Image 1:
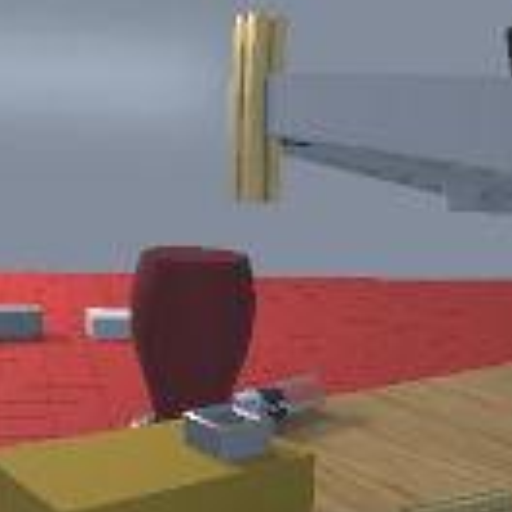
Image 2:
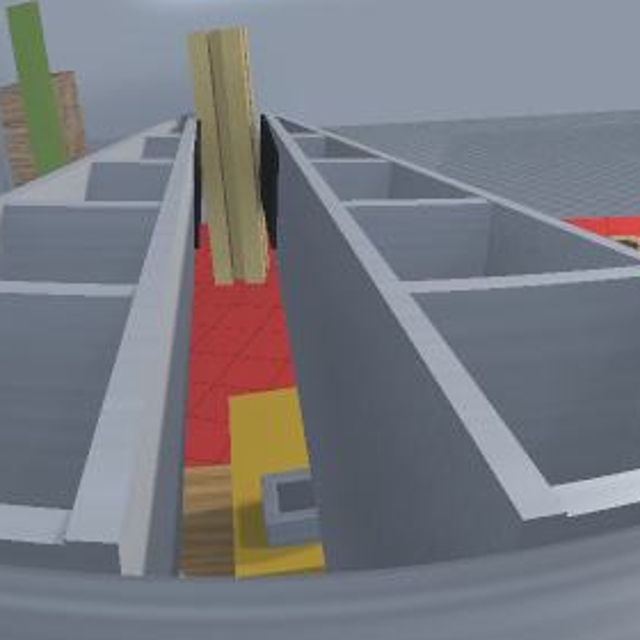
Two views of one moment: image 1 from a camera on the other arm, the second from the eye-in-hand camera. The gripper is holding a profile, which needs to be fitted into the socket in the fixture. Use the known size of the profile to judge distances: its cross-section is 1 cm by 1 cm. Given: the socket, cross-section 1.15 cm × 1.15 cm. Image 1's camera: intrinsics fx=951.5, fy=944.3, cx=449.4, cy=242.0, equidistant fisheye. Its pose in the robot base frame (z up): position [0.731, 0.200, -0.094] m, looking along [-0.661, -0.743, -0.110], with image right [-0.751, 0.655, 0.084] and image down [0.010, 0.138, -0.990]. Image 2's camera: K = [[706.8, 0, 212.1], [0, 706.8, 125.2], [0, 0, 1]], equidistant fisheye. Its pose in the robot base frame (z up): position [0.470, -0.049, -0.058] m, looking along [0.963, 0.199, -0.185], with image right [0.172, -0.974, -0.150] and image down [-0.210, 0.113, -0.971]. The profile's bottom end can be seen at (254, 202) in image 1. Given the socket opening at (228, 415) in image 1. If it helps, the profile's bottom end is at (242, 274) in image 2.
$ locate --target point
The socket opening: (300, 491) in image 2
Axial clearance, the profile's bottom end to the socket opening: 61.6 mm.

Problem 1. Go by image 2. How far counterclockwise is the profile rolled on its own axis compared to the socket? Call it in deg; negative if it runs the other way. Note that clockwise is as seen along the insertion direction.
-10

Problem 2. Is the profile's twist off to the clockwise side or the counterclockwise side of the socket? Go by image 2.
clockwise

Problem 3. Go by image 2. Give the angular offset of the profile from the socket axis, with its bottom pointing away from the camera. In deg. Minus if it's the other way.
-1

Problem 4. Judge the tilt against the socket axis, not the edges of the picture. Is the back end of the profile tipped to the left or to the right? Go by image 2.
right

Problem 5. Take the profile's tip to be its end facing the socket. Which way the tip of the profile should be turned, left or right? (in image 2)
It should be turned to the right.

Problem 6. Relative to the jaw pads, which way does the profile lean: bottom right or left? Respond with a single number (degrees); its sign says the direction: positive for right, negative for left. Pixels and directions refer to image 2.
+6
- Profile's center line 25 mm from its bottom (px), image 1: (257, 109)
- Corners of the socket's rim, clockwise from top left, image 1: (200, 412), (232, 407), (257, 417), (225, 423)
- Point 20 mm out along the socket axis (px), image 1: (231, 347)
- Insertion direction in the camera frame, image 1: [-0.08, 0.99, 0.11]
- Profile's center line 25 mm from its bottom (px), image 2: (230, 158)
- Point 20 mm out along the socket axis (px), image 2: (292, 429)
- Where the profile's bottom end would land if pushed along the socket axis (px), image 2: (276, 496)
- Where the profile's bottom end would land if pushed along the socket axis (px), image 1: (244, 420)

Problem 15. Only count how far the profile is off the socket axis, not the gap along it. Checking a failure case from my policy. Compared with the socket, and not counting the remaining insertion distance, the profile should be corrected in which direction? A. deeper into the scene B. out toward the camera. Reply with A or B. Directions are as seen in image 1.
A

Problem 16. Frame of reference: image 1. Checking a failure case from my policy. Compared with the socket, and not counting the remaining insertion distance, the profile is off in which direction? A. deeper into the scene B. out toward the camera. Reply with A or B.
B

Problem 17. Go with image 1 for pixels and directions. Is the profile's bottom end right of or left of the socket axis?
Right

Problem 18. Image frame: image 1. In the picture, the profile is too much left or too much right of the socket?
Too much right
